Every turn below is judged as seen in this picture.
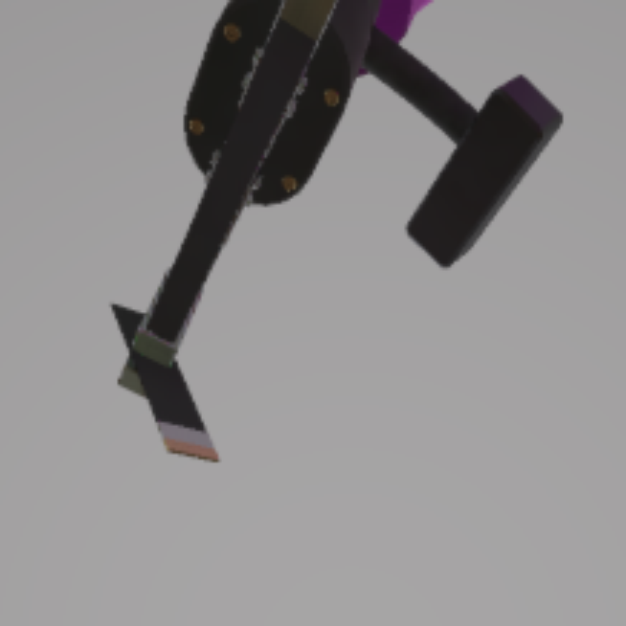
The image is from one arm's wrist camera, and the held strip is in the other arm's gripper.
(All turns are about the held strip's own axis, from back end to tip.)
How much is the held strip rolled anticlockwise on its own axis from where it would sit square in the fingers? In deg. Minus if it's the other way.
-9

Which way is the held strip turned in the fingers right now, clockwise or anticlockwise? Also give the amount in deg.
clockwise, 9 deg

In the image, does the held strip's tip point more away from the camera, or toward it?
toward
